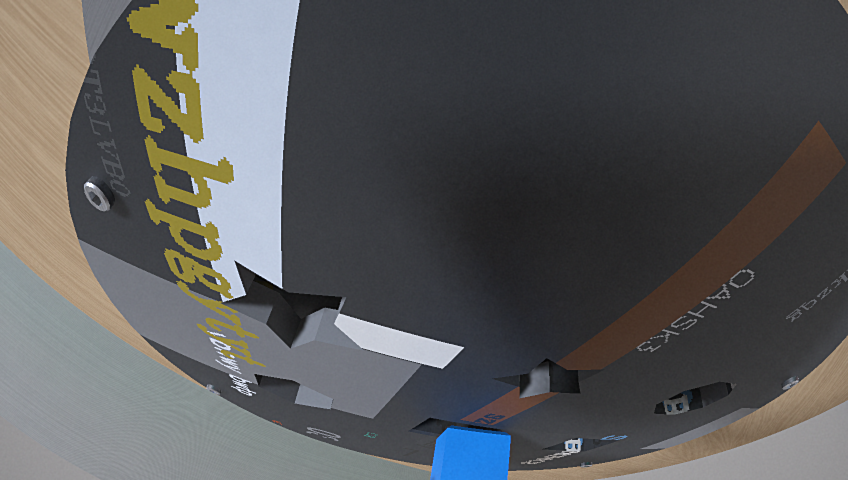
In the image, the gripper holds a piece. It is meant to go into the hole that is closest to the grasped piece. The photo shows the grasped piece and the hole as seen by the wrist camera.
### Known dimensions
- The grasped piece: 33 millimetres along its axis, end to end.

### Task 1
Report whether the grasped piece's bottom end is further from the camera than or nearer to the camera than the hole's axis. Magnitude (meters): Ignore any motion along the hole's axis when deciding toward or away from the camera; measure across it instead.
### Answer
Further, 0.0006 m
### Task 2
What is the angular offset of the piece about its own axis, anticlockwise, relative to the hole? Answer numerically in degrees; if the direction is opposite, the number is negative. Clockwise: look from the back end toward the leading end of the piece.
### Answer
9.4
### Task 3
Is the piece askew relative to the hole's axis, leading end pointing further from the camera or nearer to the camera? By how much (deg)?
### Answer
Further, 0.5°
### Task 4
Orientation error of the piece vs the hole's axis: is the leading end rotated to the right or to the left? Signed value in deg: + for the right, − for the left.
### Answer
1.1
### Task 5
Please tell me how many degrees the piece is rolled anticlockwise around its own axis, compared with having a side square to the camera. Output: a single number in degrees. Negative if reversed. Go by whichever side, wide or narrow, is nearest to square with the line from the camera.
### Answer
-13.4
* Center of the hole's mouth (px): [453, 431]
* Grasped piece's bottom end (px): [471, 434]
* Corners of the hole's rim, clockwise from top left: [411, 431], [431, 418], [501, 430], [471, 441]
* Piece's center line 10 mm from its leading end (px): [467, 471]
